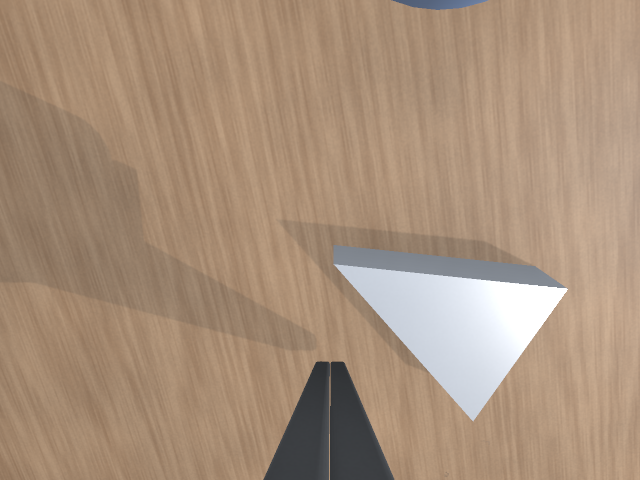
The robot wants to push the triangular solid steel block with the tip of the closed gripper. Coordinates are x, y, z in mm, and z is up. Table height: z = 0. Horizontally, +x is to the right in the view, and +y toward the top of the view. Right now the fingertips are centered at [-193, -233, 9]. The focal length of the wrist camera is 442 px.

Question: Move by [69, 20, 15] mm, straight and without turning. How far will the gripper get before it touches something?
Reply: About 21 mm
